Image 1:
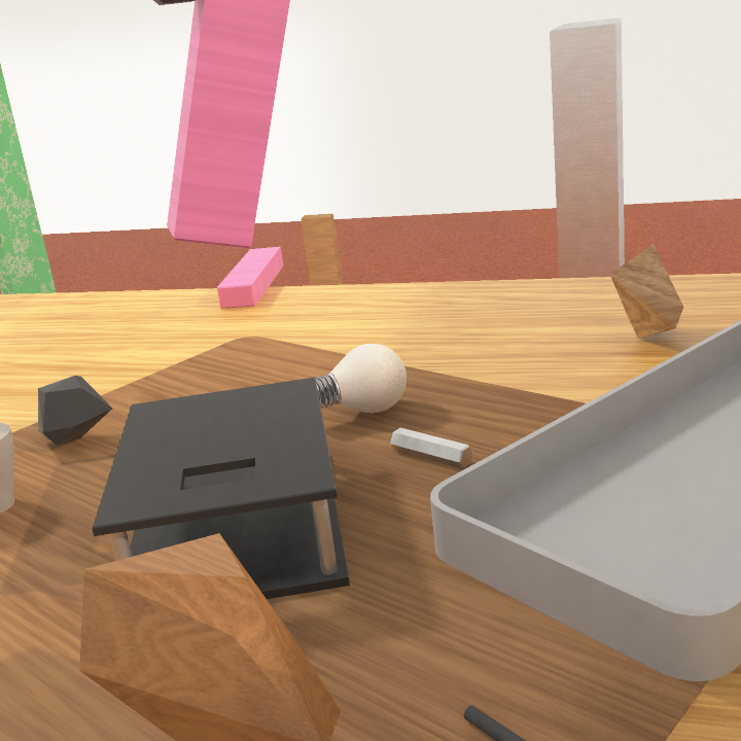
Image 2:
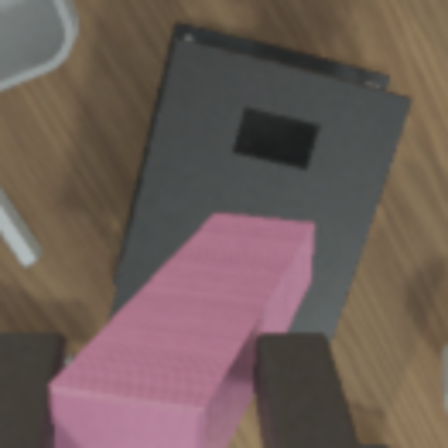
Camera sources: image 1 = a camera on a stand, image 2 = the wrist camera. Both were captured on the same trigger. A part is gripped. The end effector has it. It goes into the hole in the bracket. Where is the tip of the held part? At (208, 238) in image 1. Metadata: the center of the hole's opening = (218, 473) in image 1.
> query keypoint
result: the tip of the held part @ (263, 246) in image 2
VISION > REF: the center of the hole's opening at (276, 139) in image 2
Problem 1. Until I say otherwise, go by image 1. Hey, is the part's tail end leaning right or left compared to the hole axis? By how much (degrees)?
right, 18 deg

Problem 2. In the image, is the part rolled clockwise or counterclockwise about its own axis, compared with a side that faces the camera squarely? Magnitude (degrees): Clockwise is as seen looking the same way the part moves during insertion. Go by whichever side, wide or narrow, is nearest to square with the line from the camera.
counterclockwise, 12 deg

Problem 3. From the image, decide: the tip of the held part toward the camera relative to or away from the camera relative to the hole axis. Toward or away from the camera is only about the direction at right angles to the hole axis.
away

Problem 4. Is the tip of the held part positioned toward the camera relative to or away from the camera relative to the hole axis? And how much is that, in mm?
away, 6.2 mm

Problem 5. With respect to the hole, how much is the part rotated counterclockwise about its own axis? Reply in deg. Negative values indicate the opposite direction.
13

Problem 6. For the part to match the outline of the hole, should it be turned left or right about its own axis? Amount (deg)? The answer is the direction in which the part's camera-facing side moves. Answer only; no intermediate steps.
left, 13 deg
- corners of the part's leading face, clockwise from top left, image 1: (169, 229), (238, 237), (247, 248), (175, 240)
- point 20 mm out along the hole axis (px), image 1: (207, 415)
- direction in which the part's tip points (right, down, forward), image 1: [-0.20, 0.92, 0.33]
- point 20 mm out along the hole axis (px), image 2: (284, 158)
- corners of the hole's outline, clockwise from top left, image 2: (244, 106), (320, 125), (307, 170), (232, 153)
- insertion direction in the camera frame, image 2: [0.00, -0.49, 0.87]
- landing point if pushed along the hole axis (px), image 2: (240, 154)
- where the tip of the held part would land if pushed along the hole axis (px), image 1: (247, 459)

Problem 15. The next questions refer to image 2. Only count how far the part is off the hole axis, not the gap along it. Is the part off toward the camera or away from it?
away

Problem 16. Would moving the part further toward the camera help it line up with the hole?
Yes
